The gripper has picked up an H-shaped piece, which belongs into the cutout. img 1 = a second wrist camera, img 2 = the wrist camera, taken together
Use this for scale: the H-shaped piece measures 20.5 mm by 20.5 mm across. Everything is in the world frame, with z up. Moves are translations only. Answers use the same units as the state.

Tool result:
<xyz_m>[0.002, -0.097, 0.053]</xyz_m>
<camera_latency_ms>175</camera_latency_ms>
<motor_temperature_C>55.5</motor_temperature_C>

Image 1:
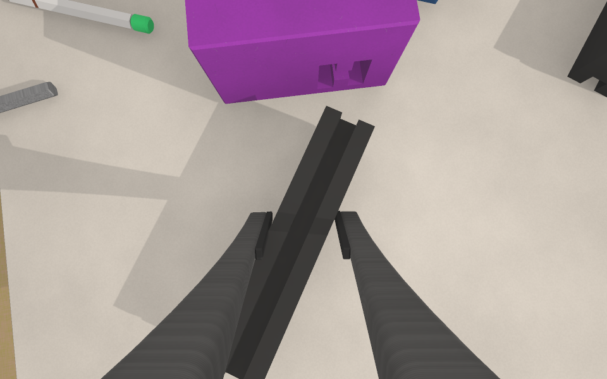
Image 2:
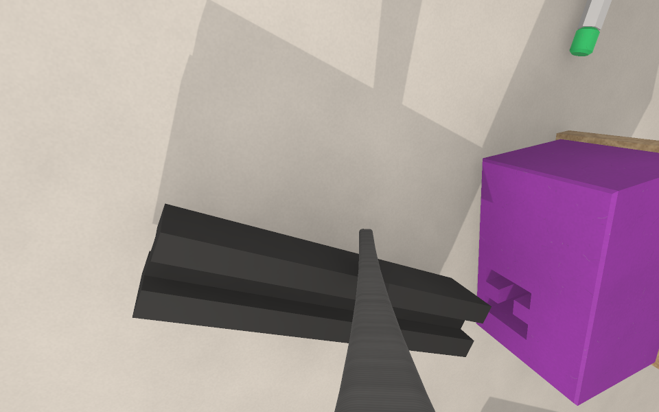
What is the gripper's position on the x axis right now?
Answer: 0.002
